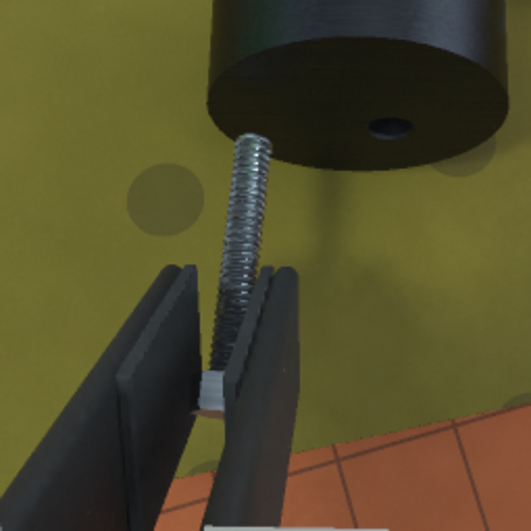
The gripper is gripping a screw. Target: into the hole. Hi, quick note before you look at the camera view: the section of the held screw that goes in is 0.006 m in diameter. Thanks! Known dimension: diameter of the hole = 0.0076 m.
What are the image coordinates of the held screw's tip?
(254, 141)
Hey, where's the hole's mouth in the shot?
(390, 128)
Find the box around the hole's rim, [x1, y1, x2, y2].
[368, 119, 412, 138]
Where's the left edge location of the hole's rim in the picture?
(368, 128)
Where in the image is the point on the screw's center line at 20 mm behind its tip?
(240, 259)
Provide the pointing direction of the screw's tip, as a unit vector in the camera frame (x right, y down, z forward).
[0.07, -0.95, 0.31]
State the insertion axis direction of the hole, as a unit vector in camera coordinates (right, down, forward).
[0.02, -0.97, 0.24]
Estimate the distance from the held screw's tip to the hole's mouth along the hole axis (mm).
6.2
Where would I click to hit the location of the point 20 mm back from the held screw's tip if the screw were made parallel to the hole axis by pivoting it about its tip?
(248, 262)
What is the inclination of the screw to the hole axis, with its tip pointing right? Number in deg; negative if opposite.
+3
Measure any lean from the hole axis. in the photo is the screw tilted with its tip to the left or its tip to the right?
right
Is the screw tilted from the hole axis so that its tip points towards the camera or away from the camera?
Away
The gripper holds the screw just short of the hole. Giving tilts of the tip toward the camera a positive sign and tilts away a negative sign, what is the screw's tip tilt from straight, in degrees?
-4°
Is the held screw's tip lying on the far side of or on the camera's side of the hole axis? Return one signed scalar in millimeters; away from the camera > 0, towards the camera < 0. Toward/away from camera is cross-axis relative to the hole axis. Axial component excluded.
-6.9
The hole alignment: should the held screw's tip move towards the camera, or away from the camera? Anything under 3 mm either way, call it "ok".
Away
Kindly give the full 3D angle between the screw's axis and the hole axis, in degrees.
5
